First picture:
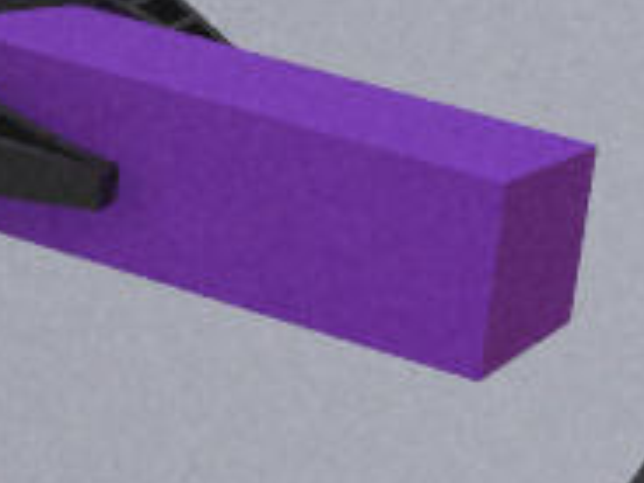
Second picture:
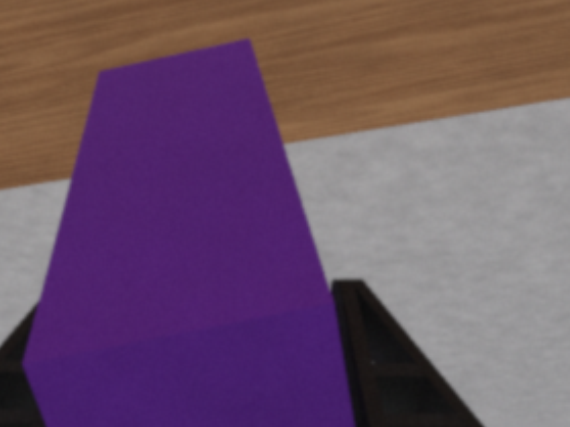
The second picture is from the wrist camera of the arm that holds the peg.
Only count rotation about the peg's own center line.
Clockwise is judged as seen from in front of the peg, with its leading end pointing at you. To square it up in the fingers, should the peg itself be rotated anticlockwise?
yes
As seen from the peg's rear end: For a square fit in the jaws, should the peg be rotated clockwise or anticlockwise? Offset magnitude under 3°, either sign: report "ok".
clockwise
